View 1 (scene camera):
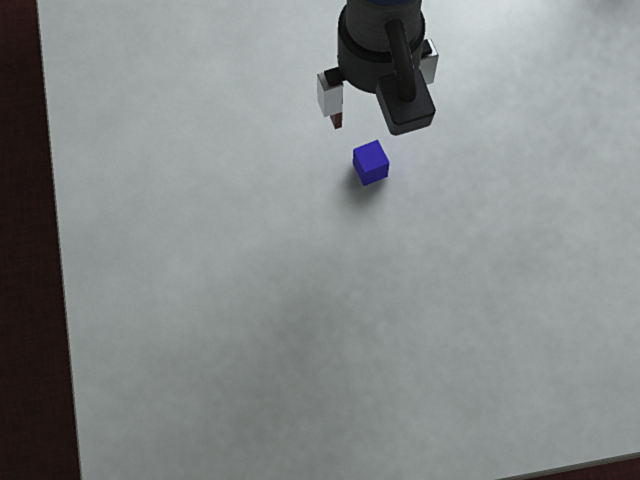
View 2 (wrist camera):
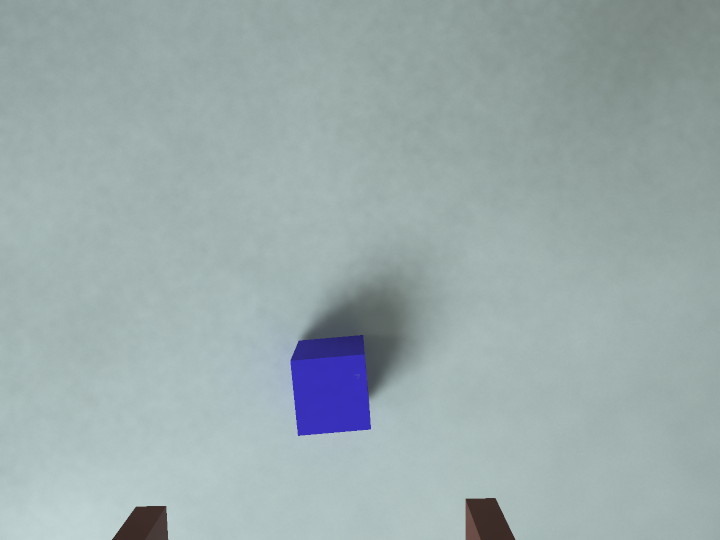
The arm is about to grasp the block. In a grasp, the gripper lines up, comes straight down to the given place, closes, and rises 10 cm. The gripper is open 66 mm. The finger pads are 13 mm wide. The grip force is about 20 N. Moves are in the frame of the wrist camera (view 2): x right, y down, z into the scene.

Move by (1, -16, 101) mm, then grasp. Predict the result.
It's held firmly, and lifts cleanly.

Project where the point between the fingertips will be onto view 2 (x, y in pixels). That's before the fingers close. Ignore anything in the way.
(337, 377)

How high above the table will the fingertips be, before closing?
14 mm
